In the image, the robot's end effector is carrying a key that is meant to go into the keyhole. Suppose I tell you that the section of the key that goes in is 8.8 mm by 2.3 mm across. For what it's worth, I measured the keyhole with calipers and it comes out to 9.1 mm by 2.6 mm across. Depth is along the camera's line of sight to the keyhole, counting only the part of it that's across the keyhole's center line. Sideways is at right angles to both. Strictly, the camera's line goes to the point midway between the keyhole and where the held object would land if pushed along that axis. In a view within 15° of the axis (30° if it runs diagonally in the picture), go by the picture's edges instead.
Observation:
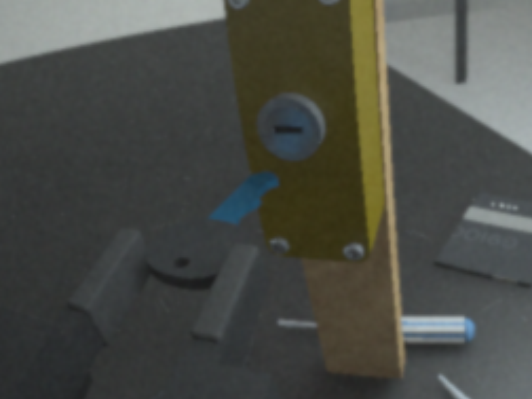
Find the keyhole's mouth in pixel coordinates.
(288, 130)
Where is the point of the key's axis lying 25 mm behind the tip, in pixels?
(229, 218)
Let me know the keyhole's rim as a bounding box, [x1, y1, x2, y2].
[273, 125, 303, 134]
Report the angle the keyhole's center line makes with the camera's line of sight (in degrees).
32
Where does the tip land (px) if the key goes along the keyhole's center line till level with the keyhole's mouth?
(276, 165)
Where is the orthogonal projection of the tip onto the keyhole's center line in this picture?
(281, 139)
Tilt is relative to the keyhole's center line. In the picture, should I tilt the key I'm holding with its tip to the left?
Yes
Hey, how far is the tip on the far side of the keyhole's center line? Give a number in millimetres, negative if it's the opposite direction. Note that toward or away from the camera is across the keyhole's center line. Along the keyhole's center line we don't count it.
+13
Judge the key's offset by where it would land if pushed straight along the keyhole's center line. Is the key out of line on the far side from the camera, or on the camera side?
On the far side from the camera, 13 mm.
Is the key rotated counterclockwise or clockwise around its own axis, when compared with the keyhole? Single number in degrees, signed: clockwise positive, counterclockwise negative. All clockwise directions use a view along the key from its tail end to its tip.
+2
